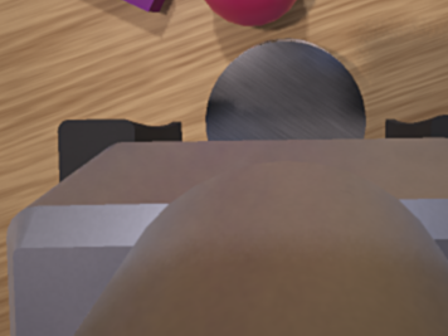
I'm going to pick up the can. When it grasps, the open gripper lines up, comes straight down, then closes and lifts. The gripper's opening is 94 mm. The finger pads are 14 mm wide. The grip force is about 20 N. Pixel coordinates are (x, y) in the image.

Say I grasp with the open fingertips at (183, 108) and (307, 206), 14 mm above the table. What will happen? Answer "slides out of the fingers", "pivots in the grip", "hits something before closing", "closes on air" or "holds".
slides out of the fingers
